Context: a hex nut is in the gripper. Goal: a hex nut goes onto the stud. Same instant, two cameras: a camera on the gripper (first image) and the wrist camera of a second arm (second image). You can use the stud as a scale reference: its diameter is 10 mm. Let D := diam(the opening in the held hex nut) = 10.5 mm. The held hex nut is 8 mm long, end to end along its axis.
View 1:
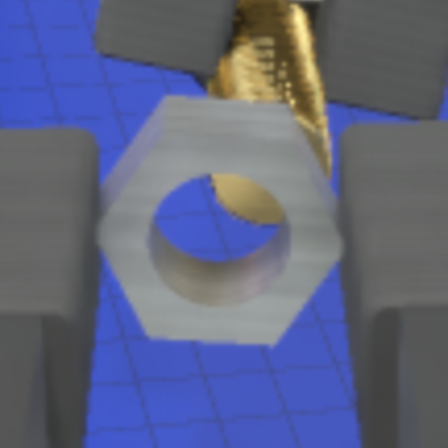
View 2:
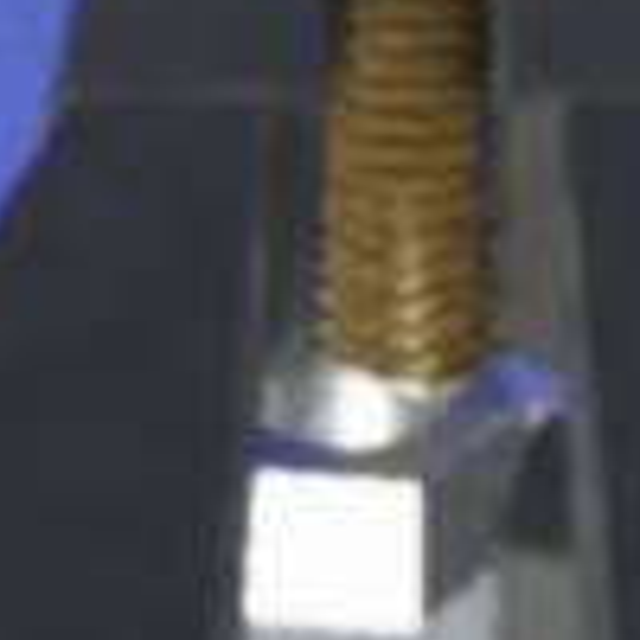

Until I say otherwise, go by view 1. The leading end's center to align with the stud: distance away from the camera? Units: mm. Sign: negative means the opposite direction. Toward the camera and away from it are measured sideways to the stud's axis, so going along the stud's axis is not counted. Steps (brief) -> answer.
View 1: leading end at (219, 197), stud at (270, 169)
View 2: leading end at (347, 386), stud at (419, 344)
Let g be the gap along the axis, d the offset away from view 1's camera, and s the offset to the right in view 1
s ≈ -4.0 mm
In view 1 it looks 1.8 mm out along the axis: 0.36 g + 0.93 d + 0.03 s = 1.8
In view 2 it looks 2.1 mm out along the axis: 0.85 g - 0.51 d + 0.14 s = 2.1
Solving: g = 3.5 mm, d = 0.7 mm
=> -0.7

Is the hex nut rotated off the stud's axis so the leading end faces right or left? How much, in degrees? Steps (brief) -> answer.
Leading end at (219, 197)
10 mm back along its center line: (219, 248)
If it were straight, that would be at (219, 248)
The difference has a component of 0.0 px left
At about 13.86 px/mm, that's 0.0 / 13.86 = 0.0 mm
Its back end leans asin(0.0 / 10) = 0° that way
=> 0°

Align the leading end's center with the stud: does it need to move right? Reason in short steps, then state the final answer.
Leading end at (219, 197), stud at (270, 169)
Gap along the axis ≈ 3.5 mm
Pushed straight on, it lands at (218, 180)
Its miss has a component of 51.6 px left
Scale that way ≈ 12.93 px/mm
Offset = 51.6 / 12.93 = 4.0 mm
=> Yes
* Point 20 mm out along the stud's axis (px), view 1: (277, 274)
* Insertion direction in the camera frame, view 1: [-0.03, -0.26, 0.96]
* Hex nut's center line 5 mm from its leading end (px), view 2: (348, 470)
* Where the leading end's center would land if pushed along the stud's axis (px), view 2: (346, 326)

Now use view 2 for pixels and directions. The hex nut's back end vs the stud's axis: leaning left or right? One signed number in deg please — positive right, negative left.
0
